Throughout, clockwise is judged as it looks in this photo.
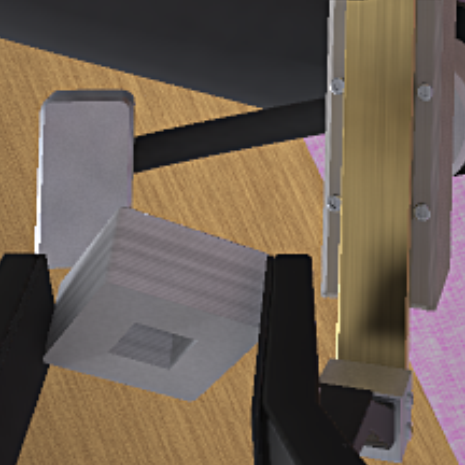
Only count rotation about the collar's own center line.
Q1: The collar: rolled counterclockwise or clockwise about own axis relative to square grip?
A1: clockwise
